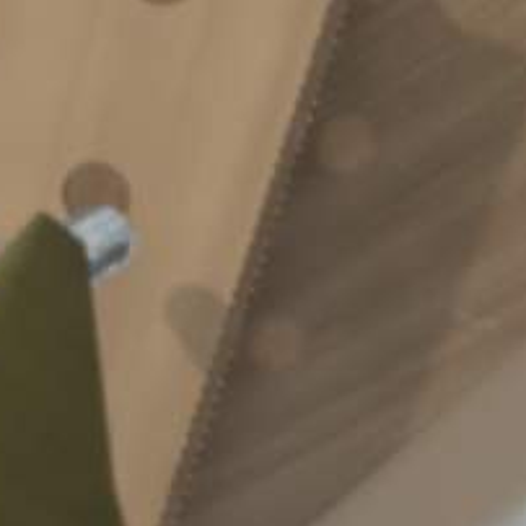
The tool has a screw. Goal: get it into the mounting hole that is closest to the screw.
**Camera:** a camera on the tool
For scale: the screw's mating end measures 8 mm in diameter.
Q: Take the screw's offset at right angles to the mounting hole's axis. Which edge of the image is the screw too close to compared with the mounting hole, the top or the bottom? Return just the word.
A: bottom
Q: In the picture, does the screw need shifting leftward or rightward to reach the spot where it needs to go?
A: It needs shifting leftward.
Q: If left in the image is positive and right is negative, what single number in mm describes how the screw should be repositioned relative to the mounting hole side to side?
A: +4 mm
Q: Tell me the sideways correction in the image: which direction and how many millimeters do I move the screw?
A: Left, 4 mm
